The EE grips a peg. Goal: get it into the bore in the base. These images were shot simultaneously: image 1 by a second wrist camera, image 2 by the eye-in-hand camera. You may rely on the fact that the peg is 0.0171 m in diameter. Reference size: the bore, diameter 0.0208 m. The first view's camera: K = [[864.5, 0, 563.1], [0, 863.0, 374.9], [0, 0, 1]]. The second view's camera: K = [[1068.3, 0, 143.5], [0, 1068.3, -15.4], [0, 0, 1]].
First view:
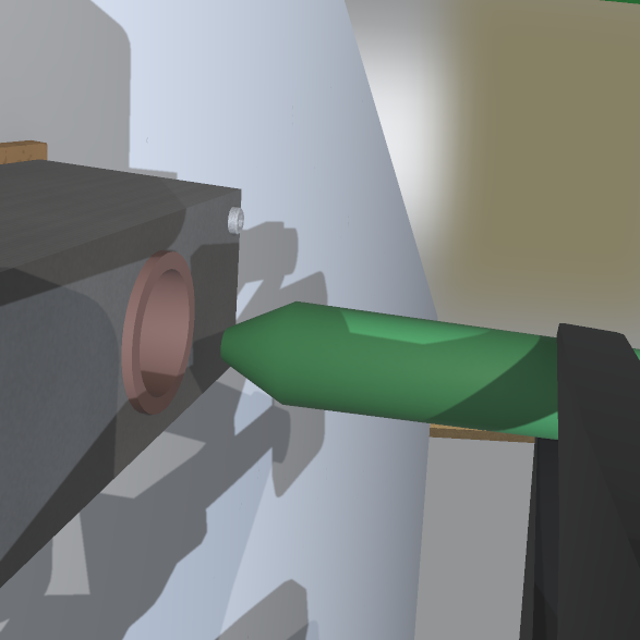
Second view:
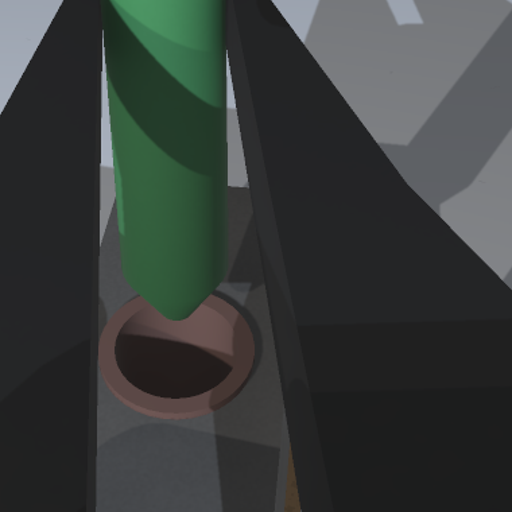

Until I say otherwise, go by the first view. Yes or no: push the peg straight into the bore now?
Yes. It's lined up and straight, so push it straight in.
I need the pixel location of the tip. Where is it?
(226, 344)
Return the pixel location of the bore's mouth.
(166, 333)
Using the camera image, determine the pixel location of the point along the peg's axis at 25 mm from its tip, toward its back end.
(382, 365)
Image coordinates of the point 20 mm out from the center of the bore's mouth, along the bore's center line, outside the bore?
(293, 350)
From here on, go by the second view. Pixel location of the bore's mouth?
(176, 346)
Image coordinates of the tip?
(176, 307)
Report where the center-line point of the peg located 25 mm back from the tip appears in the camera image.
(171, 190)
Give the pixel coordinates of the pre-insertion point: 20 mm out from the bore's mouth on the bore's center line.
(171, 259)
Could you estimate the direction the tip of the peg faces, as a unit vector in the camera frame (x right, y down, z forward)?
[0.05, 0.86, 0.50]
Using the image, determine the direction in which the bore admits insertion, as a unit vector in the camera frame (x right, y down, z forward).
[0.05, 0.86, 0.50]
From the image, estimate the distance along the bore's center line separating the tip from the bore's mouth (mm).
9
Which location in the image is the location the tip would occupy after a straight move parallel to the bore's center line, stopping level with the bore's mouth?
(178, 347)
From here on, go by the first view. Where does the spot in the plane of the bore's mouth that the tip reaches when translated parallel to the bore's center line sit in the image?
(165, 336)
